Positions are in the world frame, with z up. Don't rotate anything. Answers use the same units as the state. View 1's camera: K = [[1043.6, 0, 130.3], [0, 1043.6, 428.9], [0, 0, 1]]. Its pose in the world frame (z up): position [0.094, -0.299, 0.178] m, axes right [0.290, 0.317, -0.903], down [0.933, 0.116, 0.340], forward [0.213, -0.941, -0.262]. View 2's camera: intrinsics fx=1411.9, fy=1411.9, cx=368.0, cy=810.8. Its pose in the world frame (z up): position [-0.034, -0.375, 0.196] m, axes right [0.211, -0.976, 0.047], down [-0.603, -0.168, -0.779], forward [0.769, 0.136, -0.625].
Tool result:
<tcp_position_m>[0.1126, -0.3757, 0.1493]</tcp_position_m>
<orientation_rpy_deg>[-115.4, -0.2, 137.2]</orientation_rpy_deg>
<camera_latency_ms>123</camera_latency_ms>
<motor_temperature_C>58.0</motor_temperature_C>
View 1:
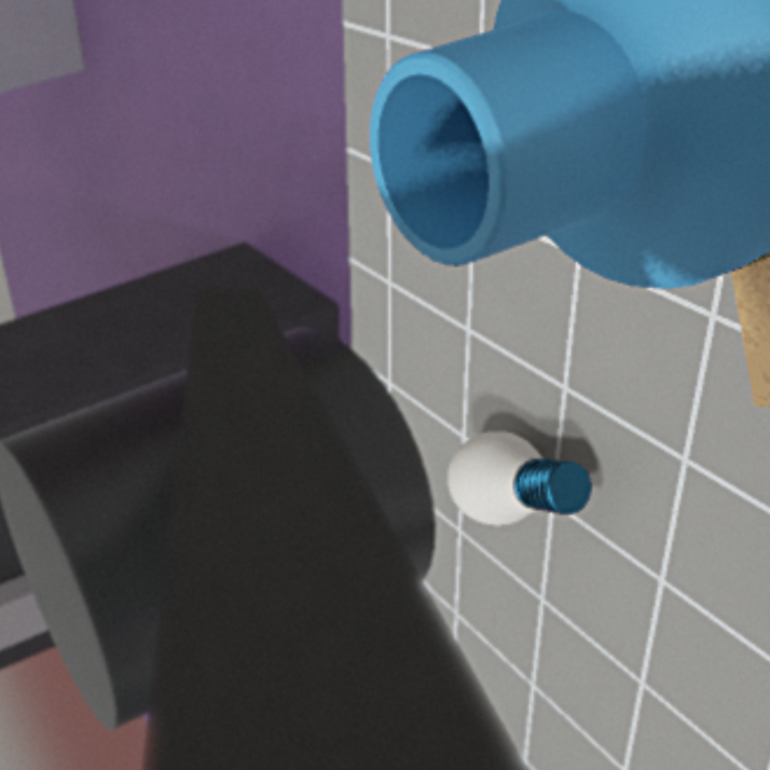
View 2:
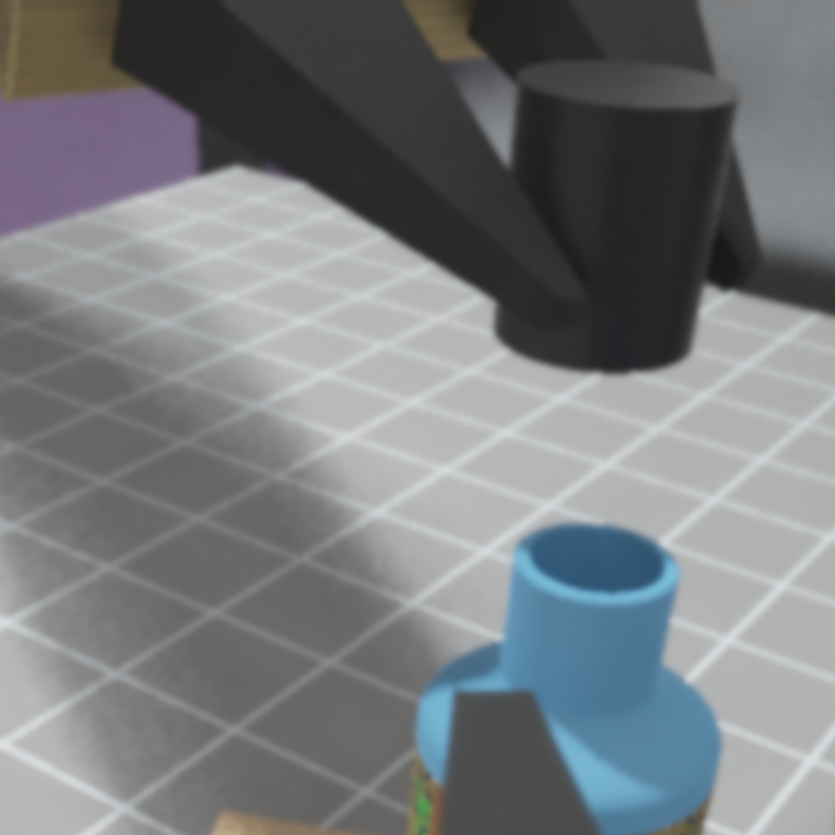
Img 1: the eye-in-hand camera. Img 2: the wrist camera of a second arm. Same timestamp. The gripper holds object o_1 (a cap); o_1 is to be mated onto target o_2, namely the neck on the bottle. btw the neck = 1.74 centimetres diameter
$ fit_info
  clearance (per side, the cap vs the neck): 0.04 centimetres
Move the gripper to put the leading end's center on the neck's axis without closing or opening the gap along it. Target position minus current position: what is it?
[-0.0191, -0.0046, 0.0000]

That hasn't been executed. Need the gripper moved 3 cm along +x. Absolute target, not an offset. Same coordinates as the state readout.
[0.1426, -0.3757, 0.1493]
